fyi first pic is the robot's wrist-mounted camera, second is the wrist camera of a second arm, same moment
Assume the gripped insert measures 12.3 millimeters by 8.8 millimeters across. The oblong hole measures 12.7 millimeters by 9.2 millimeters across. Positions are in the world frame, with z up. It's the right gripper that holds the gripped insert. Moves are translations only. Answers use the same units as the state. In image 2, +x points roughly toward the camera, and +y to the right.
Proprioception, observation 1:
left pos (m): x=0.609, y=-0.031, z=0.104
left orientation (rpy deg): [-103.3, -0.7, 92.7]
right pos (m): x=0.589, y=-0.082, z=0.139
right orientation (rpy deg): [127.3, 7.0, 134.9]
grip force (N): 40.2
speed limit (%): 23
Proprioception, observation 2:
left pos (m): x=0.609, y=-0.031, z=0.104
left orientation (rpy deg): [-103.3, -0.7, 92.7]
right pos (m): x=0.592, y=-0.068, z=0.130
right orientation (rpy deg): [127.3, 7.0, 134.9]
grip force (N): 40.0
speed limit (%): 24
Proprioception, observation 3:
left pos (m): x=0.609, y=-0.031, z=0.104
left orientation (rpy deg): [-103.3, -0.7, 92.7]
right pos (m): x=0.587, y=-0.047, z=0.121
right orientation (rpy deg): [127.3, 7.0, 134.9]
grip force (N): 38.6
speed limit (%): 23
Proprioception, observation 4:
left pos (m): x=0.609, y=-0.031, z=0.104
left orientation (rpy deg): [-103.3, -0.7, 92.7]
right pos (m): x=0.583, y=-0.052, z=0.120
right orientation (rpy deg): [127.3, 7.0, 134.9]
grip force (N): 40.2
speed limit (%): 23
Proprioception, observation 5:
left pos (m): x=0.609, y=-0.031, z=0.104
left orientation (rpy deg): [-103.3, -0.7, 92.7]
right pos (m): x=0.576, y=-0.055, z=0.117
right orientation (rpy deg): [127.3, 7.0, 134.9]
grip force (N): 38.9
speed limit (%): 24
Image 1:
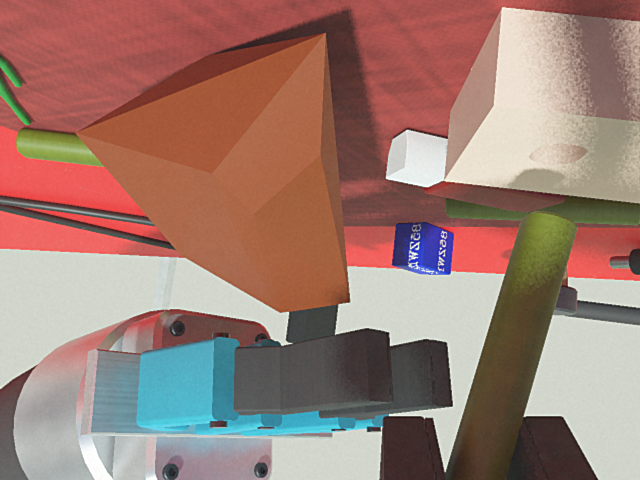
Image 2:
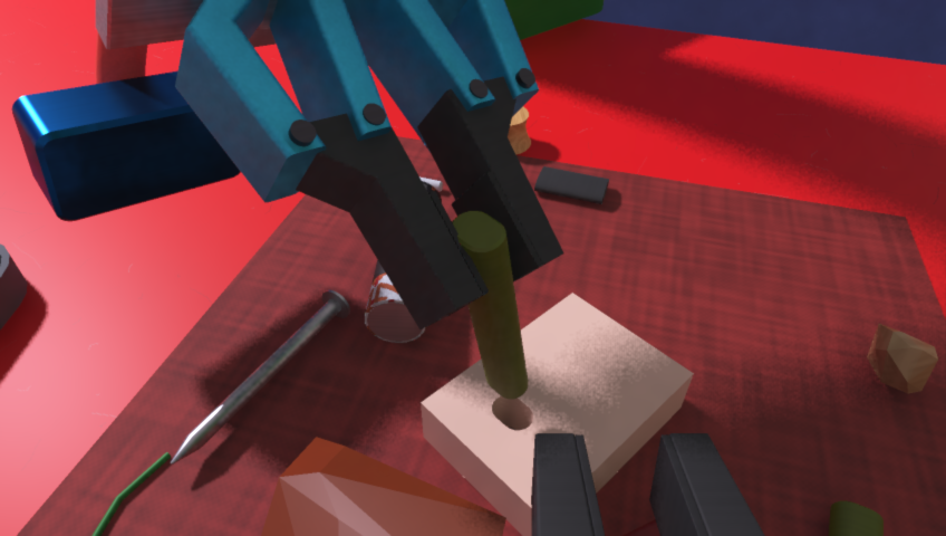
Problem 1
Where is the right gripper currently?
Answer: x=0.576, y=-0.055, z=0.117
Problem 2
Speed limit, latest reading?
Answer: 24%
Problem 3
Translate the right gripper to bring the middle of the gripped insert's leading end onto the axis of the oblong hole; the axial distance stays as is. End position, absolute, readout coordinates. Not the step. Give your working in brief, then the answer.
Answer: Now at x=0.576, y=-0.055, z=0.117
Move by x=0.000, y=0.002, z=0.000
x: 0.576 + 0.000 = 0.576
y: -0.055 + 0.002 = -0.053
z: 0.117 + 0.000 = 0.117
=> x=0.576, y=-0.053, z=0.117
